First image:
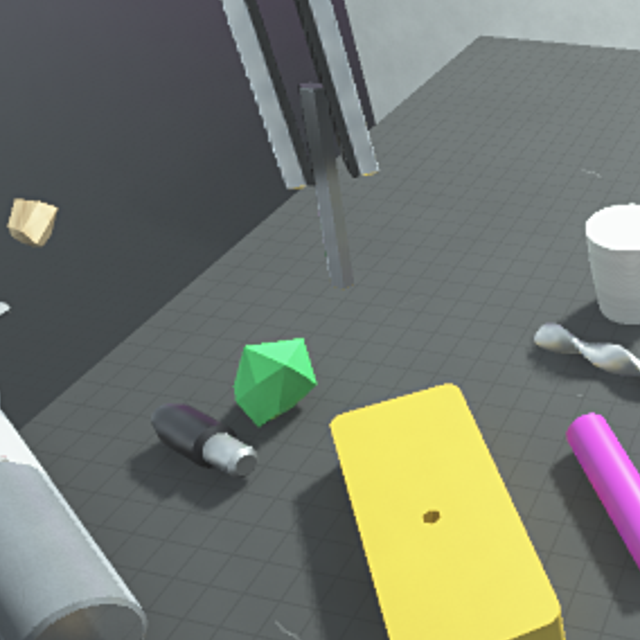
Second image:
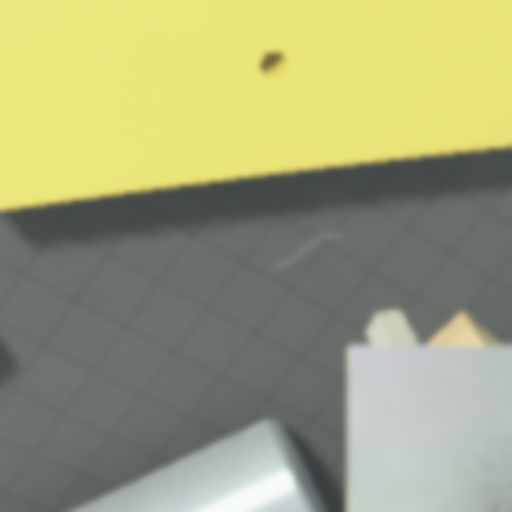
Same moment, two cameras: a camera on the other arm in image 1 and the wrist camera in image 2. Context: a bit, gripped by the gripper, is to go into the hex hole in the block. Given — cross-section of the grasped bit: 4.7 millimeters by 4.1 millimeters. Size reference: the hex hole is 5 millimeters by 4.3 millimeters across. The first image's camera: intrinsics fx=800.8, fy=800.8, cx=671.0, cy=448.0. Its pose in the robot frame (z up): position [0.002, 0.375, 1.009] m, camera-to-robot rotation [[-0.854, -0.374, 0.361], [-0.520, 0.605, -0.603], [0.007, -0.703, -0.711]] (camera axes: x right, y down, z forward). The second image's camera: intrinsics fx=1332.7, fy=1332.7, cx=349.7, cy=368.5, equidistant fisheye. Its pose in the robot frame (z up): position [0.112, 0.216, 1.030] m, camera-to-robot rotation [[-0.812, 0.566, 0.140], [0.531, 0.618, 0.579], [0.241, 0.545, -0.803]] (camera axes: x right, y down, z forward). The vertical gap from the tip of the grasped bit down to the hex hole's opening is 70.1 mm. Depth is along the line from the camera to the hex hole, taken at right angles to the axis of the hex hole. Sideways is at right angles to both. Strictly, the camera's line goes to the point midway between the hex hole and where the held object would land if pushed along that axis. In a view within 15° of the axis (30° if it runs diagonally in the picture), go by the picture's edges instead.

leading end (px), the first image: (342,284)
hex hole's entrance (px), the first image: (431,516)
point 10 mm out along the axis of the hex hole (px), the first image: (423,491)
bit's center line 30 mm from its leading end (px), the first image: (317,126)
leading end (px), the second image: (388,328)
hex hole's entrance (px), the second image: (273,64)
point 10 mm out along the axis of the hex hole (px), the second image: (287,89)
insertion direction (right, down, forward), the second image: [-0.24, -0.54, 0.80]
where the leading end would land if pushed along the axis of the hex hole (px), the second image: (262,81)
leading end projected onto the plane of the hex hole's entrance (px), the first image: (420,515)
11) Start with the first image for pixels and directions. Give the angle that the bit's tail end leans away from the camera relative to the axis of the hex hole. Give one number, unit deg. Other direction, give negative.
5
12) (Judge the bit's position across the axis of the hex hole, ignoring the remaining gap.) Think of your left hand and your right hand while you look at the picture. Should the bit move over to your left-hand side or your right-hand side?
It should move over to the right-hand side.
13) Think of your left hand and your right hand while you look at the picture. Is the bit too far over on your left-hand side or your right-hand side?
It's too far over on the left-hand side.
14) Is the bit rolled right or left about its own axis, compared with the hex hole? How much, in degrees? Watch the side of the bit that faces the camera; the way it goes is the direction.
Hard to tell from this view: somewhere between 4° left and 24° right. I'd look again from closer, or from another side.
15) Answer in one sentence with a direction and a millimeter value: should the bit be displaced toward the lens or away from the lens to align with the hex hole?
It should be displaced 1.8 mm toward the lens.
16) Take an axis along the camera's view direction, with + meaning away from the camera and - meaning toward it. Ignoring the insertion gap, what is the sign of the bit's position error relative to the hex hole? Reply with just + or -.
+
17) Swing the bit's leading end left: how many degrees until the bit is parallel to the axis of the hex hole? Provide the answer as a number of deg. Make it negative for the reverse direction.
-9
